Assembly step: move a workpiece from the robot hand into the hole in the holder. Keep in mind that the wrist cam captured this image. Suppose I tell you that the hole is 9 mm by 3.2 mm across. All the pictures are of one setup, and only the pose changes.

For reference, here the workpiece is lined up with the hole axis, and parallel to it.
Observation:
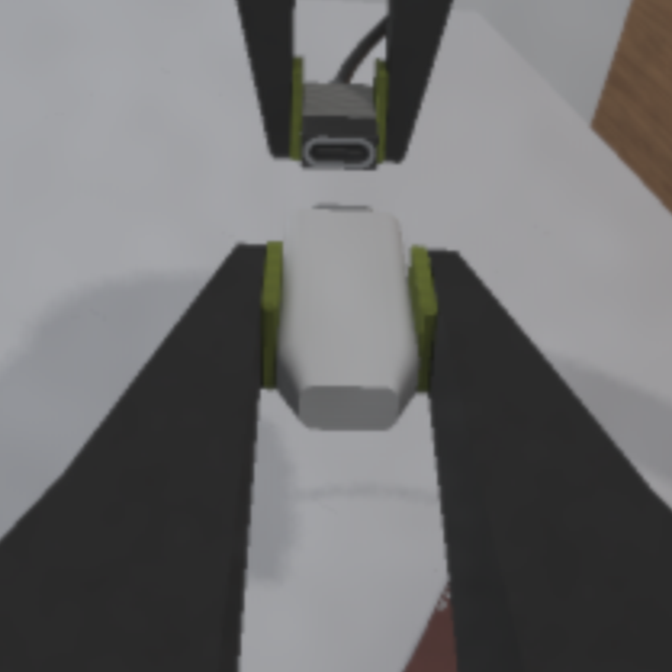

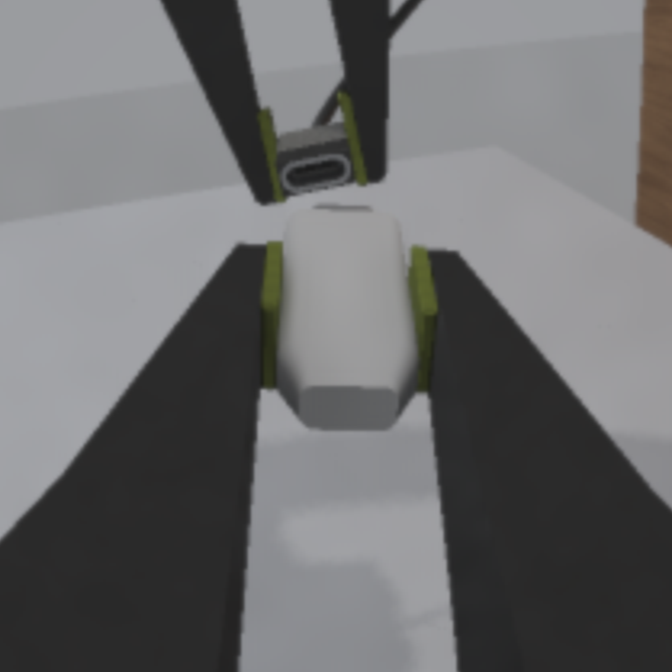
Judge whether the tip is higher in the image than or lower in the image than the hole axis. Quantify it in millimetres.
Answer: 0.6 mm lower
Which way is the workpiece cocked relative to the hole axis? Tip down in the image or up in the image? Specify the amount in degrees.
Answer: 11 deg up
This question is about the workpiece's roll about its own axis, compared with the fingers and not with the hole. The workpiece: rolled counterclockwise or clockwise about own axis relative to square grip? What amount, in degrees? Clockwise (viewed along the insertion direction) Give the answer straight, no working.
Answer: 0 deg
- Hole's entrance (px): (316, 173)
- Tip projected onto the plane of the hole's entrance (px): (335, 176)

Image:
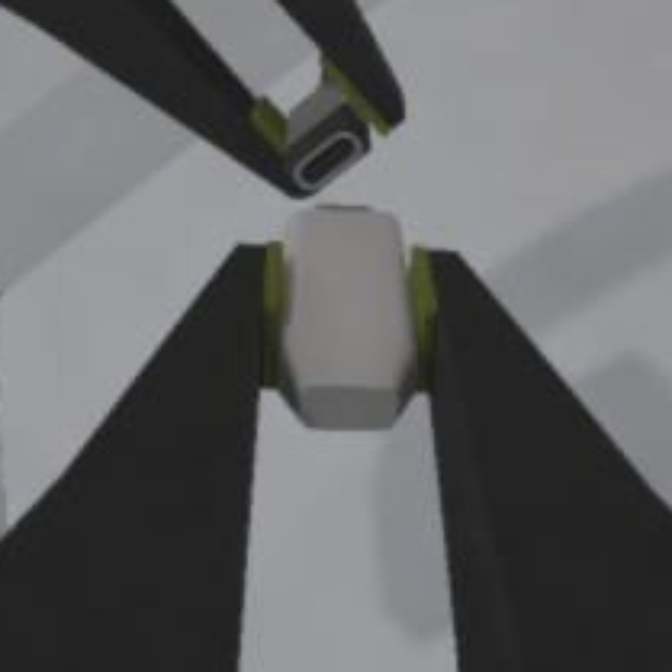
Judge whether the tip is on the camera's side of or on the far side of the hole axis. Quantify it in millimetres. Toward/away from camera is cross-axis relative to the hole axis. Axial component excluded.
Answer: 3.6 mm to the far side
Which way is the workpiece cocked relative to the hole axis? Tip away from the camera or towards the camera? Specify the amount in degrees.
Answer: 0 deg
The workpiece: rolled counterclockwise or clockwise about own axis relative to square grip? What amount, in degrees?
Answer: 0 deg
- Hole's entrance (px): (327, 161)
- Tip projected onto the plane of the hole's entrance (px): (340, 184)
